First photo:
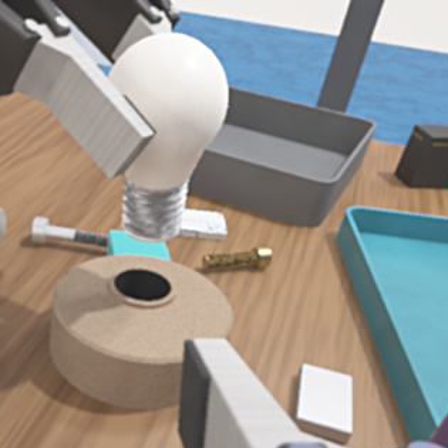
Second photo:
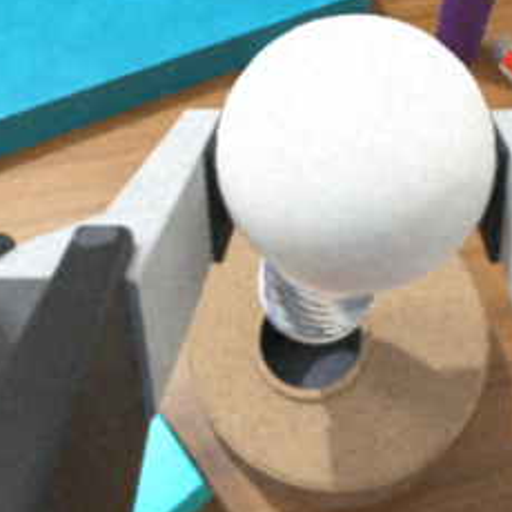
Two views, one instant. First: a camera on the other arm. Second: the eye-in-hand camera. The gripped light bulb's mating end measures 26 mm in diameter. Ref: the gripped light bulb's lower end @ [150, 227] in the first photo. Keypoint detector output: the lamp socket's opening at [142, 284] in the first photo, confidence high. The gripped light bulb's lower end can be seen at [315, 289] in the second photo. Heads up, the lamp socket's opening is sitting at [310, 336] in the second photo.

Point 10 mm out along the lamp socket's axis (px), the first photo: [145, 266]
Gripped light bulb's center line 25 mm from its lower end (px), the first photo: [156, 174]
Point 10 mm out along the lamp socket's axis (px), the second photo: [310, 321]
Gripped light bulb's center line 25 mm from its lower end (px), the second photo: [330, 237]
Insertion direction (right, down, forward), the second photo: [-0.06, 0.62, 0.78]
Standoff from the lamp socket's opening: 30.2 mm
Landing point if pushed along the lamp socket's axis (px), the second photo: [313, 337]
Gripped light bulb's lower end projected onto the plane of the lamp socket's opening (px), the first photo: [141, 285]
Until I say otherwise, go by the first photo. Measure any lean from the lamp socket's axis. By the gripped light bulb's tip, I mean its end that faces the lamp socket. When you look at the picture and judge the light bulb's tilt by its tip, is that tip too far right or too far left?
The tip is too far right.
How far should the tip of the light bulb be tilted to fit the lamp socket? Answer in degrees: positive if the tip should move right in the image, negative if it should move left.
-3°
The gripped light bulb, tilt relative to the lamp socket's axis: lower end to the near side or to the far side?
Far side
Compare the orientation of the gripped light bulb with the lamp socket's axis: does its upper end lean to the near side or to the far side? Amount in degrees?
6° to the near side
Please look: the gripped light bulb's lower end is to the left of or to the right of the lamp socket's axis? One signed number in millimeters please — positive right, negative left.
-0.7
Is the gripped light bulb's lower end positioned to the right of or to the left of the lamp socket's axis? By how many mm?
0.7 mm left
